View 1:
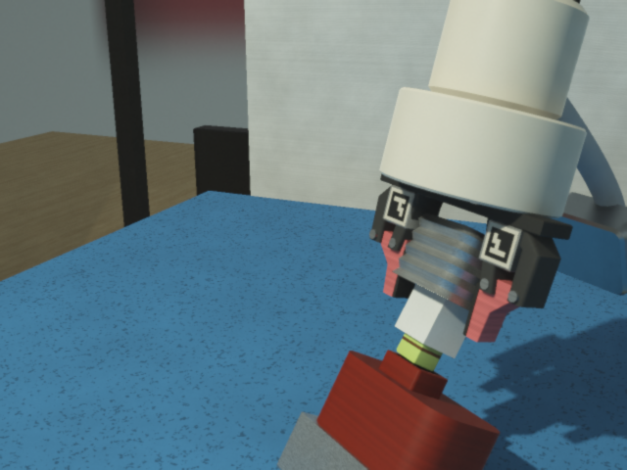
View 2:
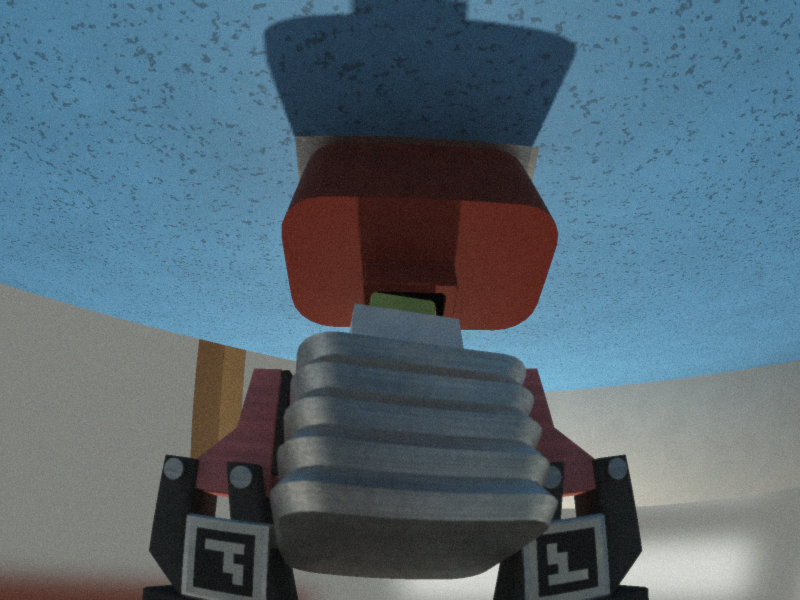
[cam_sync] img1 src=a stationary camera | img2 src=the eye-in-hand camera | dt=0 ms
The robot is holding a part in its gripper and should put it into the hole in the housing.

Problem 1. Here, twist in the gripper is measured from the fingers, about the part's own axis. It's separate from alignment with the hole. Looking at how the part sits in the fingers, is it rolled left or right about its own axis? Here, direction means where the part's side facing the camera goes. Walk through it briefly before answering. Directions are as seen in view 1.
Across its tip, its midline runs from [404, 356] to [423, 365]
Square in the fingers, that would run from [406, 357] to [422, 364]
So it's rolled about 11° left
Answer: left
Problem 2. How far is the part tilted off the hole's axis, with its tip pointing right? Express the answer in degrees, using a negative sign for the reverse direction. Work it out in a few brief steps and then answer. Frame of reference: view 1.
Tip at [414, 361]
50 mm back along its center line: [465, 260]
If it were straight, that would be at [462, 259]
The difference has a component of 3.3 px right
At about 2.3 px/mm, that's 3.3 / 2.3 = 1.4 mm
Its rear end leans asin(1.4 / 50) = 2° that way, so its tip points left
Answer: -2
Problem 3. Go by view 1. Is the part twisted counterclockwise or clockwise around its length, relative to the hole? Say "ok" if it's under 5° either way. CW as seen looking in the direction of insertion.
clockwise
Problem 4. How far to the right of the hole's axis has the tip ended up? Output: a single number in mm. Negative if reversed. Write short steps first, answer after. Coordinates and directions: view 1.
Tip at [414, 361], hole at [417, 364]
Gap along the axis ≈ 0.4 mm
Pushed straight in, it lands at [413, 362]
Its miss has a component of 4.4 px left
Scale that way ≈ 2.3 px/mm
Offset = 4.4 / 2.3 = 1.9 mm
Answer: -1.9
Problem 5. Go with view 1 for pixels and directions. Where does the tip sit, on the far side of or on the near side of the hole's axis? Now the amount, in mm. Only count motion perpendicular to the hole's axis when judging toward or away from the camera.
1.8 mm to the far side
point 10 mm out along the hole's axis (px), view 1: [427, 343]
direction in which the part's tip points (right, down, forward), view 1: [-0.45, 0.89, 0.00]
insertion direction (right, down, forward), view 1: [-0.42, 0.91, 0.02]
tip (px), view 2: [399, 313]
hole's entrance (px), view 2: [409, 312]
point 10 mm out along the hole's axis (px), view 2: [410, 340]
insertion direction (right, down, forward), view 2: [0.00, -0.69, 0.72]
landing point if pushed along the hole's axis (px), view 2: [399, 311]
